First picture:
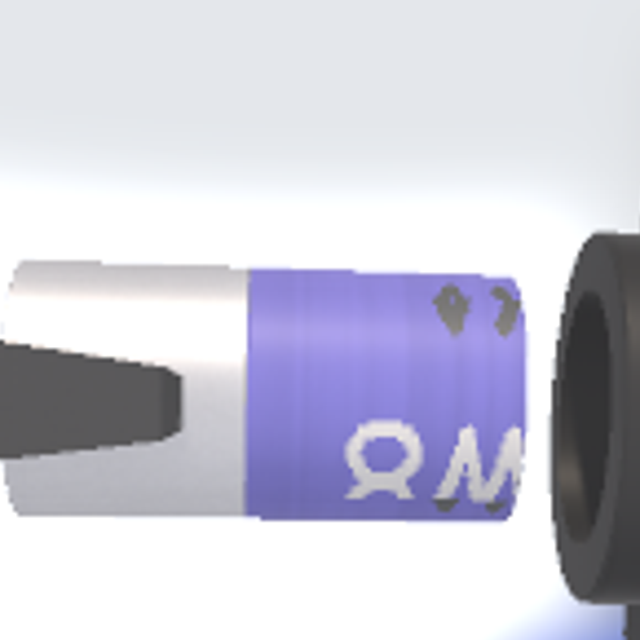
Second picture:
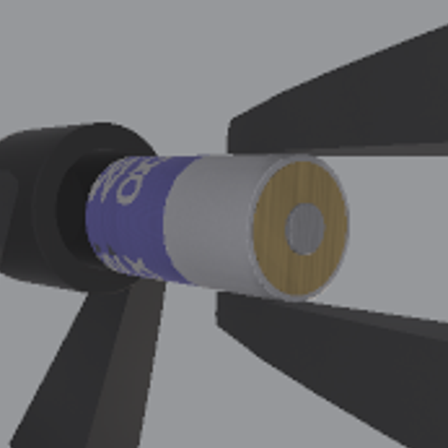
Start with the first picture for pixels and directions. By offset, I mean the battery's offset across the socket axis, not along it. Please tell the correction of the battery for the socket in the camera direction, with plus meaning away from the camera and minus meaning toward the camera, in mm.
+1.2 mm

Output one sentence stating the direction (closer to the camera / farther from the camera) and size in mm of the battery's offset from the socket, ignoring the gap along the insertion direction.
The battery is 1.2 mm closer to the camera.

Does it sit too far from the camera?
No.

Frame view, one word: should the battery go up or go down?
down

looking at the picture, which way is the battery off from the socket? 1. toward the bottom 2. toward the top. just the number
2

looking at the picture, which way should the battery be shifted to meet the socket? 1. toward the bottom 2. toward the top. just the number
1
